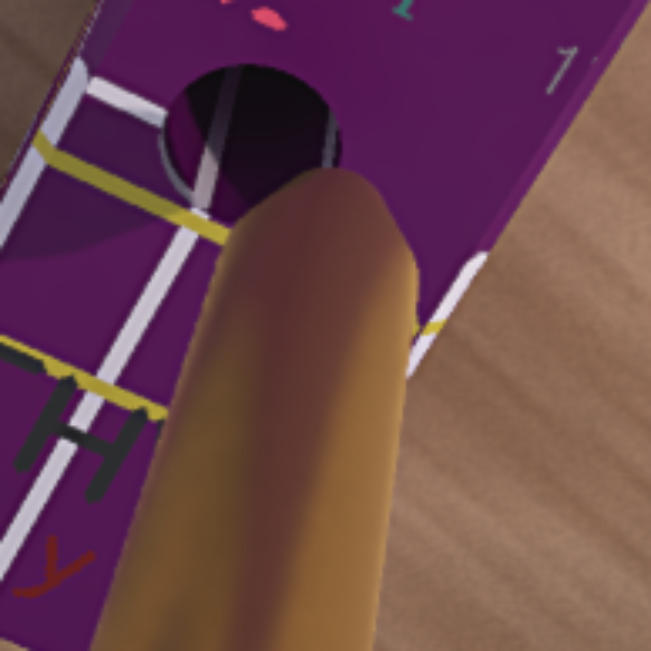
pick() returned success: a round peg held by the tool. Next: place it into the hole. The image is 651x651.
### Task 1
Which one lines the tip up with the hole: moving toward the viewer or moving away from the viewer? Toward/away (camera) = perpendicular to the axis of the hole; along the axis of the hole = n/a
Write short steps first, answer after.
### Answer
Tip at (332, 215), hole at (250, 146)
Gap along the axis ≈ 9.1 mm
Pushed straight in, it lands at (340, 143)
Its miss has a component of 15.8 px toward the viewer
Scale that way ≈ 13.19 px/mm
Offset = 15.8 / 13.19 = 1.2 mm
Final answer: Away
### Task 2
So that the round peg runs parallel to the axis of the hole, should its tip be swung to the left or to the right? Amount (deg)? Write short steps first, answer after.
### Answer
Tip at (332, 215)
30 mm back along its center line: (253, 563)
If it were straight, that would be at (292, 562)
The difference has a component of 38.2 px to the left
At about 21.75 px/mm, that's 38.2 / 21.75 = 1.8 mm
Its tail end leans asin(1.8 / 30) = 3° that way, so its tip points to the right
Final answer: Left, 3°
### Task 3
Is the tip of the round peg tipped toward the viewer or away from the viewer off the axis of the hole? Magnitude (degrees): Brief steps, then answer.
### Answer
Tip at (332, 215)
30 mm back along its center line: (253, 563)
If it were straight, that would be at (292, 562)
The difference has a component of 7.6 px away from the viewer
At about 17.65 px/mm, that's 7.6 / 17.65 = 0.4 mm
Its tail end leans asin(0.4 / 30) = 1° that way, so its tip points toward the viewer
Final answer: Toward, 1°
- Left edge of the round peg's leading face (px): (278, 205)
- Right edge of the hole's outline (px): (340, 160)
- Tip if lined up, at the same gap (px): (235, 218)
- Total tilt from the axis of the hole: 3°
